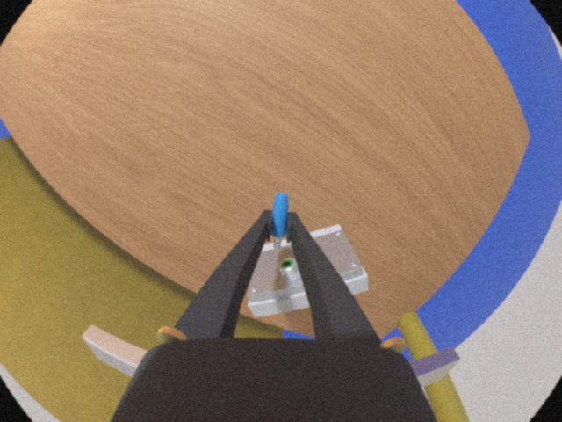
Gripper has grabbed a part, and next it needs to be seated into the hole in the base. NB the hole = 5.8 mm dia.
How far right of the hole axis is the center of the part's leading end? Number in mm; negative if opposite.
-3

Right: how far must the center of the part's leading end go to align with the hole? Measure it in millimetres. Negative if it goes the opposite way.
3

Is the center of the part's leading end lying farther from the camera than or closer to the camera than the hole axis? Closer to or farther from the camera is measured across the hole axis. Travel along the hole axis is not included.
Farther

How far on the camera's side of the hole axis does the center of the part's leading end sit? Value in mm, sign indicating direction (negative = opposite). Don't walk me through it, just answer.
-5
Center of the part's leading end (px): [276, 248]
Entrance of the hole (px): [287, 263]
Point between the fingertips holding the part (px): [279, 219]
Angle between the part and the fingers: 90 degrees
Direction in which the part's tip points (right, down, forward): [-0.09, 0.95, 0.28]
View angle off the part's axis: 63 degrees
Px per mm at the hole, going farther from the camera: 0.8
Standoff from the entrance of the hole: 13 mm
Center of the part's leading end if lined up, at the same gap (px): [282, 250]
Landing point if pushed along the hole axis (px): [282, 261]
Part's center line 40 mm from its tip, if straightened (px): [258, 199]
